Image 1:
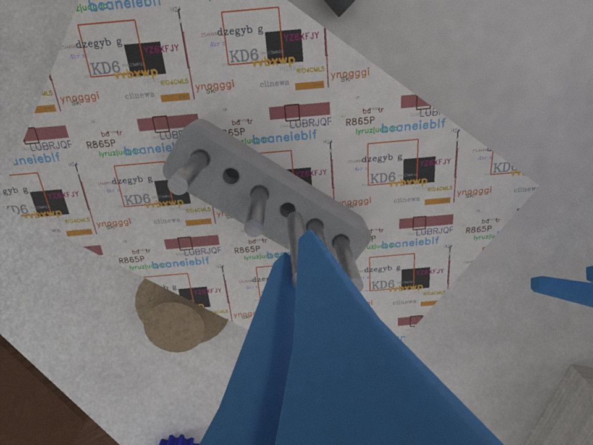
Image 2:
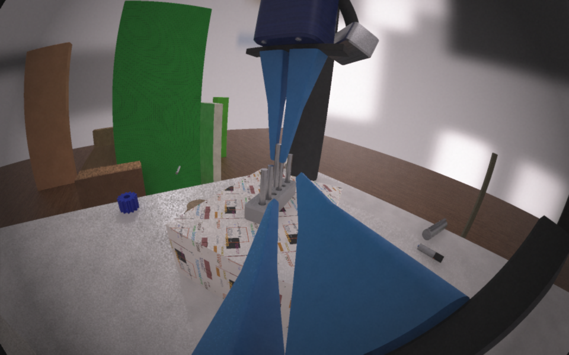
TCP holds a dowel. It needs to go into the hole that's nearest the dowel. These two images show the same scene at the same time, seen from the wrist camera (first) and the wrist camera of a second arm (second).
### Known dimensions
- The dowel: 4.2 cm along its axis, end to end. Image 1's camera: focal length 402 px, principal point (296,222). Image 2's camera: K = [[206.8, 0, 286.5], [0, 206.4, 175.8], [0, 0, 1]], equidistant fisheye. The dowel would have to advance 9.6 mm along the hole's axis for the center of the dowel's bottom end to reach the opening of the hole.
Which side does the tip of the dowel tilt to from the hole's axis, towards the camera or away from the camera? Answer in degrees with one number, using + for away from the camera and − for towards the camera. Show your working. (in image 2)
If it were straight, the dowel would be seen about 66° from end-on
It's seen about 65° from end-on
Its back end leans 66 - 65 = 1° towards the camera, so its tip points away from the camera
=> +1

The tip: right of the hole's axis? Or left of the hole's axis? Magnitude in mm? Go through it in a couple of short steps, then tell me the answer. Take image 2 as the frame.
Tip at (275,186), hole at (273,193)
Gap along the axis ≈ 9.6 mm
Pushed straight in, it lands at (274,194)
Its miss has a component of 0.8 px right
Scale that way ≈ 1.0 px/mm
Offset = 0.8 / 1.0 = 0.8 mm
=> 0.8 mm right

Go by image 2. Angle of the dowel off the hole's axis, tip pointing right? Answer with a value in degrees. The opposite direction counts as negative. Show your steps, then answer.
Tip at (275,186)
30 mm back along its center line: (277,156)
If it were straight, that would be at (278,156)
The difference has a component of 0.4 px left
At about 1.08 px/mm, that's 0.4 / 1.08 = 0.4 mm
Its back end leans asin(0.4 / 30) = 1° that way, so its tip points right
=> +1

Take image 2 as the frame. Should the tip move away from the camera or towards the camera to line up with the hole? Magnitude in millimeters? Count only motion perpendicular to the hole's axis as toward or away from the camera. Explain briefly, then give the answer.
Image 2: tip at (275,186), hole at (273,193)
Image 1: tip at (294,218), hole at (287,210)
Let g be the gap along the axis, d the offset away from image 2's camera, and s the offset to the right in image 2
s ≈ 0.8 mm
In image 2 it looks 7.6 mm out along the axis: 0.9 g + 0.44 d = 7.6
In image 1 it looks 2.5 mm across the axis (right is positive): -0.98 d + 0.2 s = 2.5
Solving: g = 9.6 mm, d = -2.4 mm
=> 2.4 mm away
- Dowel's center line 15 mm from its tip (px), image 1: (297,236)
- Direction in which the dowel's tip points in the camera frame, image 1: [-0.05, -0.39, 0.92]
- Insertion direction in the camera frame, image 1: [-0.03, -0.37, 0.93]
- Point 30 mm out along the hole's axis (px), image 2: (276,165)
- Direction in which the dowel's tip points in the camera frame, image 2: [-0.10, 0.92, 0.38]
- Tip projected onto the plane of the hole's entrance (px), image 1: (294,209)
